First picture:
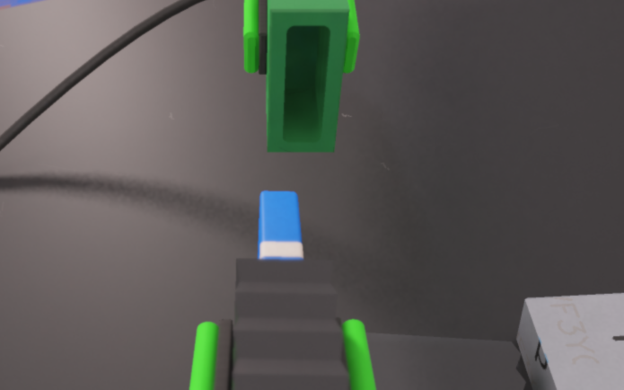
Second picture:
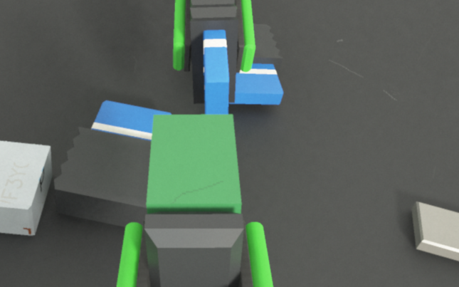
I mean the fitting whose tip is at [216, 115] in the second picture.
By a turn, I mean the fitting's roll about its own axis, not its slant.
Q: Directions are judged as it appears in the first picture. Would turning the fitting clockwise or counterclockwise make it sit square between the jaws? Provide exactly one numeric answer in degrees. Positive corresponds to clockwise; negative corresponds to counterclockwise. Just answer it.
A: -4
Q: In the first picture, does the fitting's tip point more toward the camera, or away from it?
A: away
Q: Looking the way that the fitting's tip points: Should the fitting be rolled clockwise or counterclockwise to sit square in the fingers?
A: counterclockwise
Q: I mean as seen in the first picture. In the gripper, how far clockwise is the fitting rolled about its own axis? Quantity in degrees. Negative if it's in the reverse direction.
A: 4
